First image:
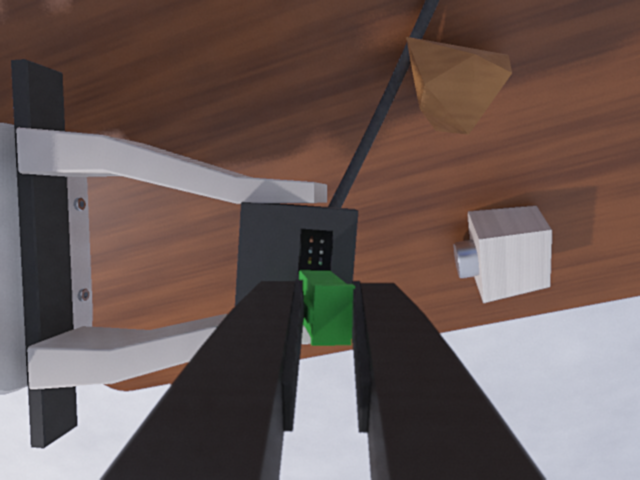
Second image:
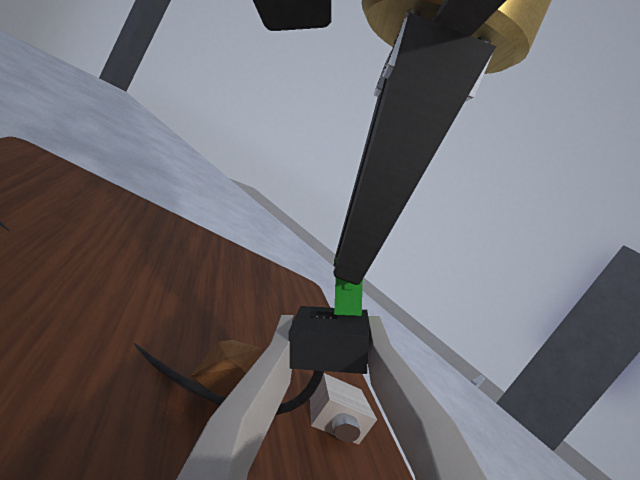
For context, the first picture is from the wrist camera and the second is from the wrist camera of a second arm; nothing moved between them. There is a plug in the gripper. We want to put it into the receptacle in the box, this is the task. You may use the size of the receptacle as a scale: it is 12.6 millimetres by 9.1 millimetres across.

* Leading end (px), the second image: x=347, y=314
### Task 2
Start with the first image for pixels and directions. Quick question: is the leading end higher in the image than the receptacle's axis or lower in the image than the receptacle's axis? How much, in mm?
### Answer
Lower, 11 mm
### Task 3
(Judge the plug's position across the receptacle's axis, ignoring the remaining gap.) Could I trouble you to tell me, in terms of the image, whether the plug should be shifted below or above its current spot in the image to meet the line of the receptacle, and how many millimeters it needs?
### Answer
Above, 11 mm
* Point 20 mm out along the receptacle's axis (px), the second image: x=324, y=271
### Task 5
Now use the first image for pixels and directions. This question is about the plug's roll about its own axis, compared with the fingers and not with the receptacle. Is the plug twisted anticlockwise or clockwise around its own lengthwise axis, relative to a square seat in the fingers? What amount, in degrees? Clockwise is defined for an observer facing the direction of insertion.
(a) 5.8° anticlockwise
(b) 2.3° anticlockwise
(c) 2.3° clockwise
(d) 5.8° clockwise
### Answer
c
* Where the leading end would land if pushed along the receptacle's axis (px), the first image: x=314, y=291
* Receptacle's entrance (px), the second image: x=323, y=314
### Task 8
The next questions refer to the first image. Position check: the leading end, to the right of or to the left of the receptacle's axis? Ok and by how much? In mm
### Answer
0 mm
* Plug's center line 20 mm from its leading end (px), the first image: x=329, y=310
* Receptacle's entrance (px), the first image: x=315, y=252
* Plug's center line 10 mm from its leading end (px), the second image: x=348, y=291
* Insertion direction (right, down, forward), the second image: [-0.02, 0.99, 0.16]
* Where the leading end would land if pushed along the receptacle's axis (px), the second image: x=347, y=316
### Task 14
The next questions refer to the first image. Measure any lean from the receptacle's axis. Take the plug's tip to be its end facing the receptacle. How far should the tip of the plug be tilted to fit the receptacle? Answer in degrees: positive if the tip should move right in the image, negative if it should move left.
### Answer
+11.3°
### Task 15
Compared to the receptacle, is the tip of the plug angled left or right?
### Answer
Left.
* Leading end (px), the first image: x=313, y=292
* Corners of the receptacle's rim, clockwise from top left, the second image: x=311, y=310, x=338, y=312, x=337, y=319, x=308, y=317
